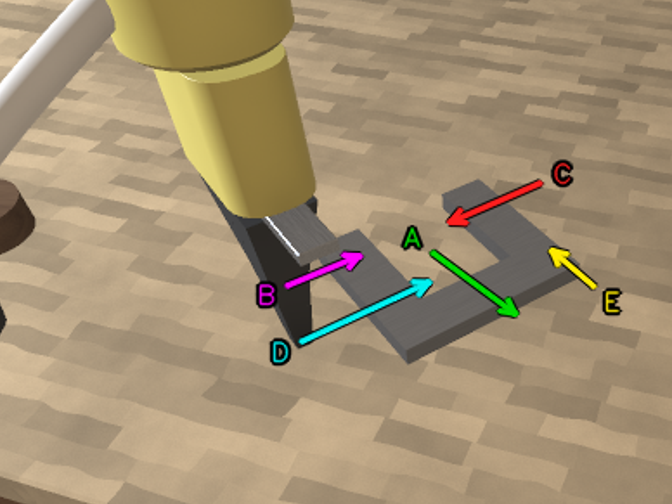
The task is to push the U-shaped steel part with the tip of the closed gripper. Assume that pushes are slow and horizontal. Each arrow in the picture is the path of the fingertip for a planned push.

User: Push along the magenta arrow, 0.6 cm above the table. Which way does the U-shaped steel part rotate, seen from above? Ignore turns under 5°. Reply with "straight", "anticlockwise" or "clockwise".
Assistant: clockwise
